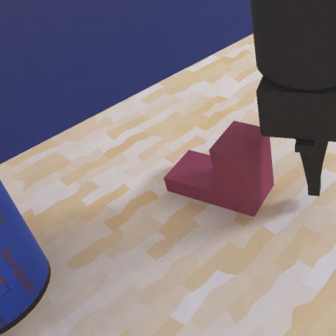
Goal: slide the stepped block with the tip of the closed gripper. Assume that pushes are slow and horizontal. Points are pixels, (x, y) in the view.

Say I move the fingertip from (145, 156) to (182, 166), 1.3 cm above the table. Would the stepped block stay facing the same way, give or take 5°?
Yes
